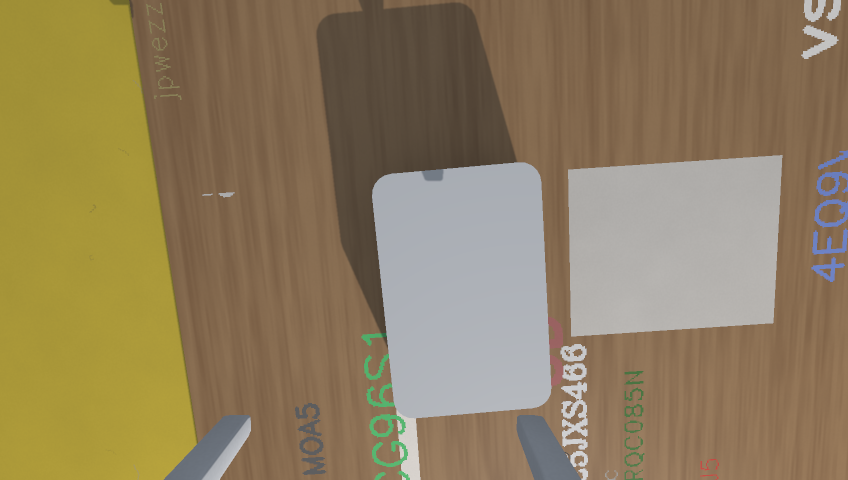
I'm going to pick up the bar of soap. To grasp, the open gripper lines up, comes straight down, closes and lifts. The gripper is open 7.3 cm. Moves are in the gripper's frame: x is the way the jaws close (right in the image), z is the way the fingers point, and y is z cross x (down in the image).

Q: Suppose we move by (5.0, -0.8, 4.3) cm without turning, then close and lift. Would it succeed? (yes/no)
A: no
